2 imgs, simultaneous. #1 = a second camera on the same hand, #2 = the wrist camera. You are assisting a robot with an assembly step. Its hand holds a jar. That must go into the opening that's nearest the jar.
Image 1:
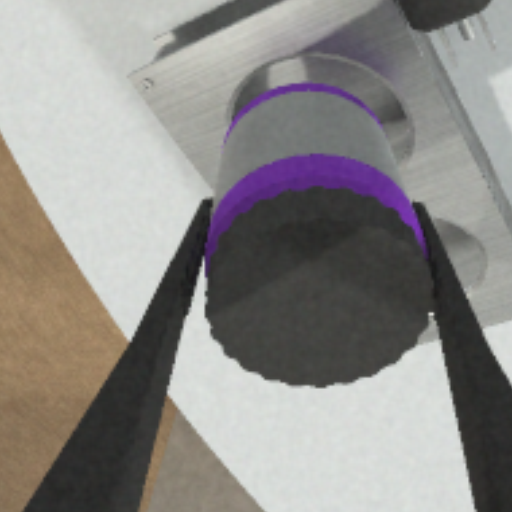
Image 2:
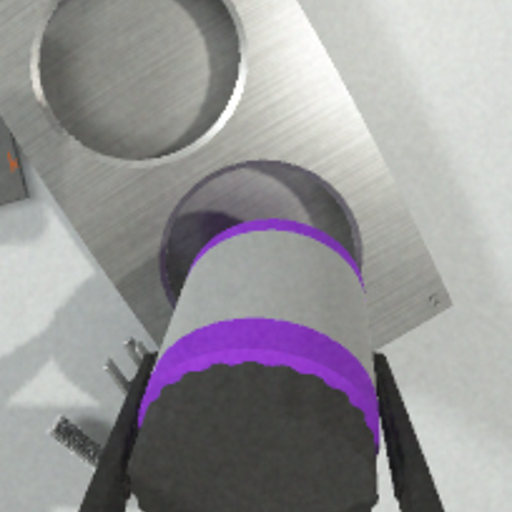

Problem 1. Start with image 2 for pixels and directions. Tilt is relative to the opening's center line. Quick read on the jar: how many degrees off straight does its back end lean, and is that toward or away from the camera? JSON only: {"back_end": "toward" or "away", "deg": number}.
{"back_end": "away", "deg": 9}
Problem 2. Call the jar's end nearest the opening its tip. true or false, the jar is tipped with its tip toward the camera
true
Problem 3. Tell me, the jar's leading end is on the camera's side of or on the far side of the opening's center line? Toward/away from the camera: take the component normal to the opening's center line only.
Far side
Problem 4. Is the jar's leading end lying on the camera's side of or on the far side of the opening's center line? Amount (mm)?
5.1 mm to the far side
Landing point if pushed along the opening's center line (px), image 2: (269, 276)
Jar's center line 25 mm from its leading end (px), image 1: (309, 200)
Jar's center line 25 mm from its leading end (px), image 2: (268, 351)
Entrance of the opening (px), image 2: (262, 262)
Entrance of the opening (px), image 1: (318, 137)
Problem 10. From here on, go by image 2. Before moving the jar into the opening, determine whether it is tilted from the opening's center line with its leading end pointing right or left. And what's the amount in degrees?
13° right
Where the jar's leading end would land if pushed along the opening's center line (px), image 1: (312, 125)
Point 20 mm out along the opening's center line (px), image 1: (311, 176)
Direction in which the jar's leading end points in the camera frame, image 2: [0.07, -0.52, 0.85]
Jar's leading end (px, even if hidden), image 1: (305, 157)
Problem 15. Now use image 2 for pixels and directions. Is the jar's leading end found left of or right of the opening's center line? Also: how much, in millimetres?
0.9 mm right
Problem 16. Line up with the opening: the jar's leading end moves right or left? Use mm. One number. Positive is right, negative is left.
-0.9
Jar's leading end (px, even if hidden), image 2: (275, 296)
